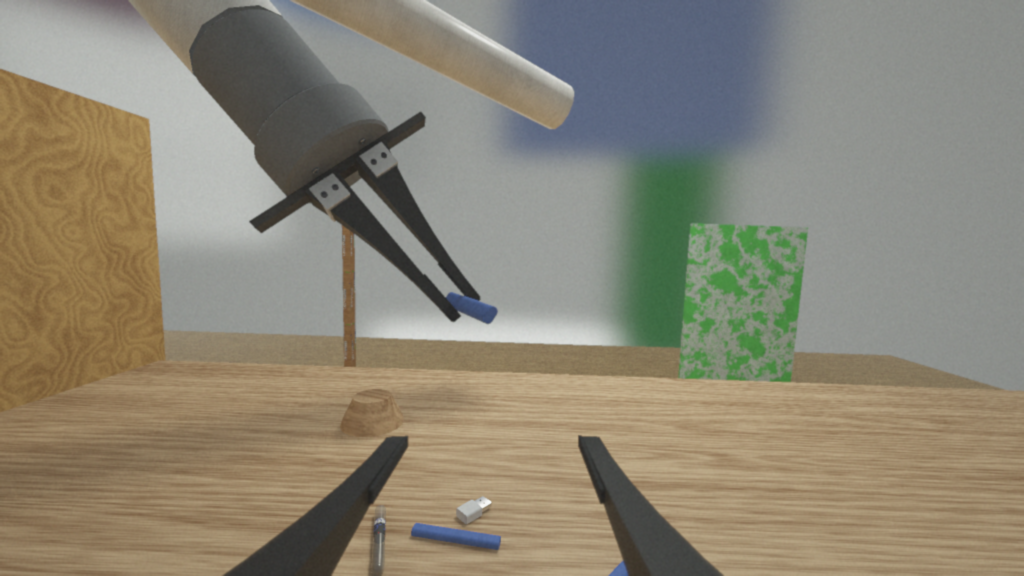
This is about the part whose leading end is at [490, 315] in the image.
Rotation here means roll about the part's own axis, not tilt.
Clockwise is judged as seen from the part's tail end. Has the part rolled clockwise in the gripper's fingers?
yes
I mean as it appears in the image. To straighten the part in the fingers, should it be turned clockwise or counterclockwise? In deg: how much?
17 degrees clockwise
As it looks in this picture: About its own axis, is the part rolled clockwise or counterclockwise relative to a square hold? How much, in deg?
17 degrees counterclockwise
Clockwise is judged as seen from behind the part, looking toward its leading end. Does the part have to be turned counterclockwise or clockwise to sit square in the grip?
counterclockwise
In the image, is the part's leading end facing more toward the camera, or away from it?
toward
